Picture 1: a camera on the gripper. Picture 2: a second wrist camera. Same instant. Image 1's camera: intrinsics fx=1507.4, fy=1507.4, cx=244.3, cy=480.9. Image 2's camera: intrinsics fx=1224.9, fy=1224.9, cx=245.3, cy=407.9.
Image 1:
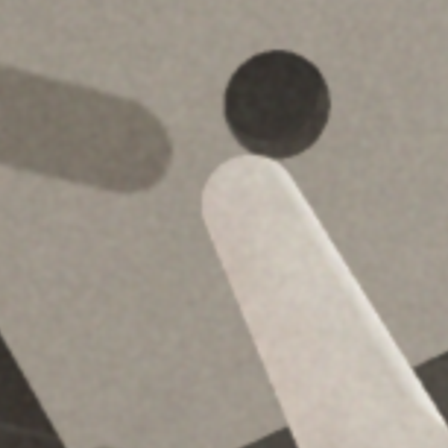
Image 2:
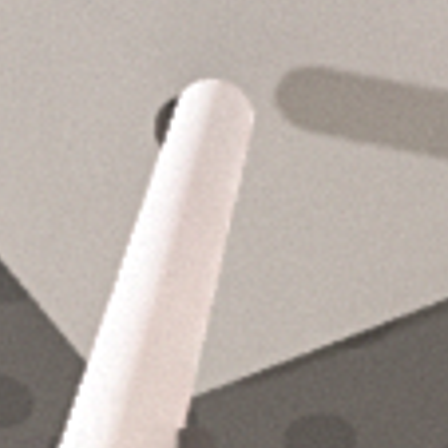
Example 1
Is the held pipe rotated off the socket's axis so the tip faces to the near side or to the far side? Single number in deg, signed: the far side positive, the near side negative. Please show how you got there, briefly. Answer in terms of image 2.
If it were straight, the held pipe would be seen about 31° from end-on
It's seen about 27° from end-on
Its rear end leans 31 - 27 = 4° to the near side, so its tip points to the far side
Answer: 4
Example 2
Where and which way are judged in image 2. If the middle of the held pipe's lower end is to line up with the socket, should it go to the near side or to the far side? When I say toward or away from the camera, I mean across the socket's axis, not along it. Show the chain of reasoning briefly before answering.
Tip at (215, 115), socket at (194, 130)
Gap along the axis ≈ 13.7 mm
Pushed straight in, it lands at (217, 76)
Its miss has a component of 55.5 px to the near side
Scale that way ≈ 4.84 px/mm
Offset = 55.5 / 4.84 = 11.5 mm
Answer: Far side
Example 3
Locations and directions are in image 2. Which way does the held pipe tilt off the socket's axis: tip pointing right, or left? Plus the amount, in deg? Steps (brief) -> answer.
Tip at (215, 115)
50 mm back along its center line: (170, 272)
If it were straight, that would be at (206, 297)
The difference has a component of 37.4 px left
At about 7.03 px/mm, that's 37.4 / 7.03 = 5.3 mm
Its rear end leans asin(5.3 / 50) = 6° that way, so its tip points right
Answer: 6 degrees right
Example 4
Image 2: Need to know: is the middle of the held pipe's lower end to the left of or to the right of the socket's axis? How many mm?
3.5 mm right
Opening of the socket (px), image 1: (276, 105)
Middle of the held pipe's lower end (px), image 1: (249, 202)
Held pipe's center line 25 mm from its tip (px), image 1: (280, 263)
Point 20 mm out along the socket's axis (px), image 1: (288, 128)
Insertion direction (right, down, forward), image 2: [0.01, -0.69, 0.72]
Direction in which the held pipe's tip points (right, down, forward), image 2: [0.11, -0.63, 0.77]
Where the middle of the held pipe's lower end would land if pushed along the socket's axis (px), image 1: (243, 182)
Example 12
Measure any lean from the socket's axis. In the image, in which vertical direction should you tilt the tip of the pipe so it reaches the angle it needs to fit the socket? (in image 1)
Down
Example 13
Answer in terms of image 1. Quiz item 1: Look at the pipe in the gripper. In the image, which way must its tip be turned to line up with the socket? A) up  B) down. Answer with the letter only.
B
